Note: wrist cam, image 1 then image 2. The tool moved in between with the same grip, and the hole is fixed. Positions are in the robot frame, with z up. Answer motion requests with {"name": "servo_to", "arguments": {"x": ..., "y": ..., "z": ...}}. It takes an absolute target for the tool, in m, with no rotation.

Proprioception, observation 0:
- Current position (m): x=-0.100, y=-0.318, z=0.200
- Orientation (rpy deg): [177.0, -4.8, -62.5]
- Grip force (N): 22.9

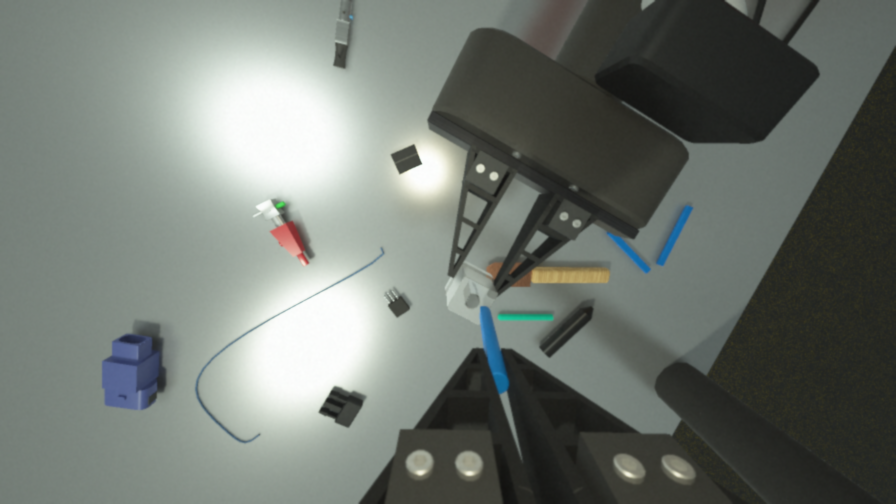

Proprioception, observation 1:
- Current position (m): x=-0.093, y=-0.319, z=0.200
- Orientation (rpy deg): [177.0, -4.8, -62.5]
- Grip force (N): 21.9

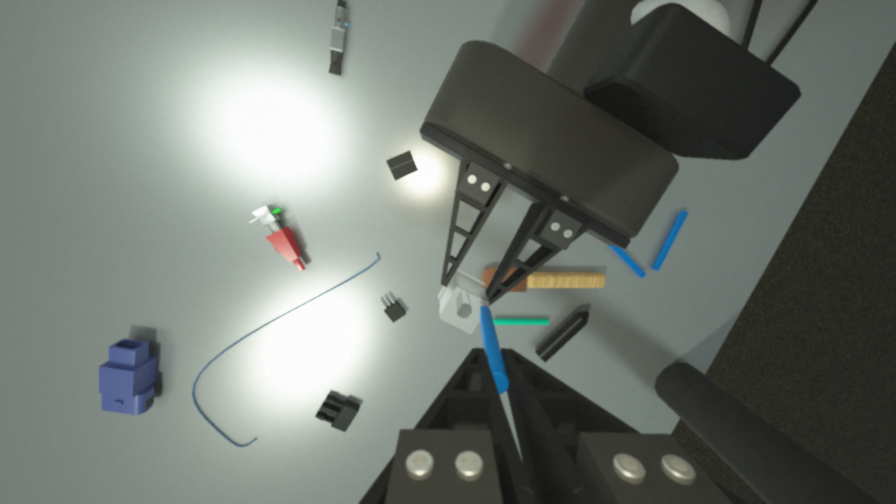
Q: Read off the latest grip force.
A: 21.9 N

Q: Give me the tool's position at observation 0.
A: x=-0.100, y=-0.318, z=0.200

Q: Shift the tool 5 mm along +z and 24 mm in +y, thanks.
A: {"name": "servo_to", "arguments": {"x": -0.093, "y": -0.295, "z": 0.205}}
